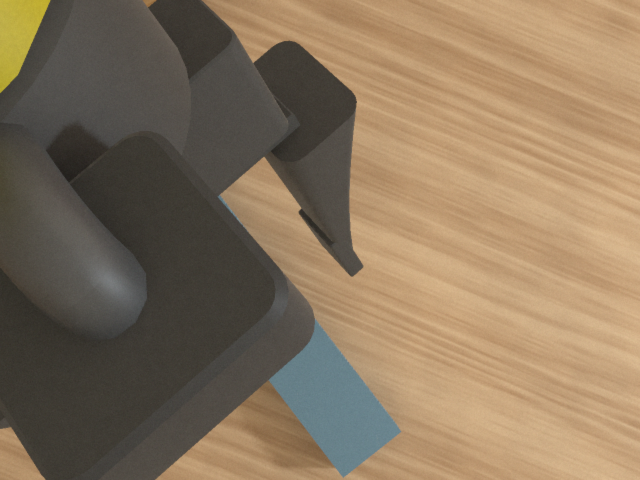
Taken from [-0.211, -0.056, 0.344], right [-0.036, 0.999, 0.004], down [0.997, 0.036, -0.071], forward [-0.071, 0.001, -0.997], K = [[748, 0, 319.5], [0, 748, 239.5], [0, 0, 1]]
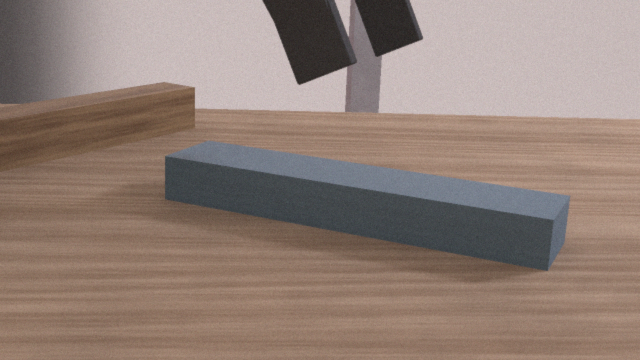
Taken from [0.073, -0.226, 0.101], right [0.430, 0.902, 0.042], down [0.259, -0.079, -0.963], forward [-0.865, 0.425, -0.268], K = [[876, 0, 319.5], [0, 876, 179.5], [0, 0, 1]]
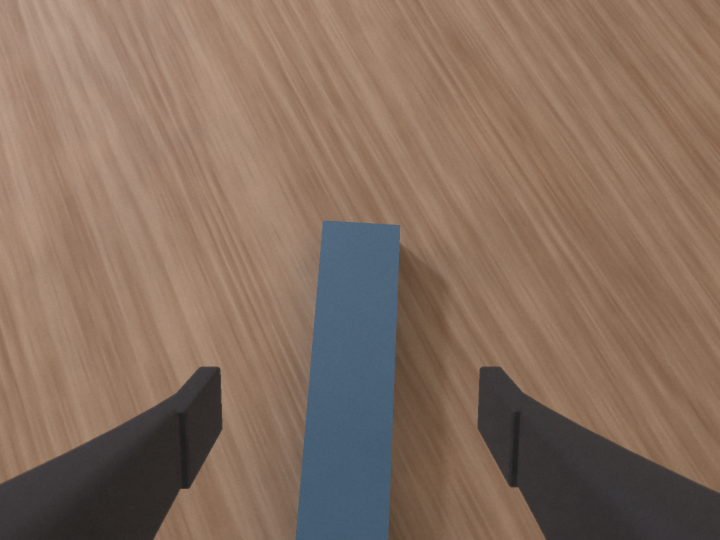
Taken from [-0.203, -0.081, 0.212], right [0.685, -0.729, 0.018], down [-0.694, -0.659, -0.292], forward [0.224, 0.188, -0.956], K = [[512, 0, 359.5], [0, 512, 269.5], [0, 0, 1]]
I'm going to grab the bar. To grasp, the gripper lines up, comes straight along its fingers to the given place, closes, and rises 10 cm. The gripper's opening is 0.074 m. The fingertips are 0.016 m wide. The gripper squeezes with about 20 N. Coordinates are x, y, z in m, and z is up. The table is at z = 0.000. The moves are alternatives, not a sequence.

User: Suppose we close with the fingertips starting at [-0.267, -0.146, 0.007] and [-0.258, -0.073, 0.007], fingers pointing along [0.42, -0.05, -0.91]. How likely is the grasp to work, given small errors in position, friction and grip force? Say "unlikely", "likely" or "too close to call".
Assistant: unlikely

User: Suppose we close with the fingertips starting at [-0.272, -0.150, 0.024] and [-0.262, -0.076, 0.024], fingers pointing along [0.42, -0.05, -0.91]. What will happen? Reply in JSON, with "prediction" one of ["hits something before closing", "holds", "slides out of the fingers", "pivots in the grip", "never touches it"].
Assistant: {"prediction": "never touches it"}

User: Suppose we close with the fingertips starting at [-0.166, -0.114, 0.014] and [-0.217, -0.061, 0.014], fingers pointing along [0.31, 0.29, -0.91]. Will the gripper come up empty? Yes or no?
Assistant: No

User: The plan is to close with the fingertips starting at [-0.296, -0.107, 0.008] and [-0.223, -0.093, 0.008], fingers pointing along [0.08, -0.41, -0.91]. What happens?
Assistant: A finger hits the bar on the way in.

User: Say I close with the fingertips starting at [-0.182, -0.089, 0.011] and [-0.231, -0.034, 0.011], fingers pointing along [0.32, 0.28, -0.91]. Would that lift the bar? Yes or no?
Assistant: Yes

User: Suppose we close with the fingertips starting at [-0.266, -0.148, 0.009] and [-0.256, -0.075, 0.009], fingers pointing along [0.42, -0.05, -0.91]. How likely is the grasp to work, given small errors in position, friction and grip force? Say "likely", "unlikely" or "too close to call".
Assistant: unlikely
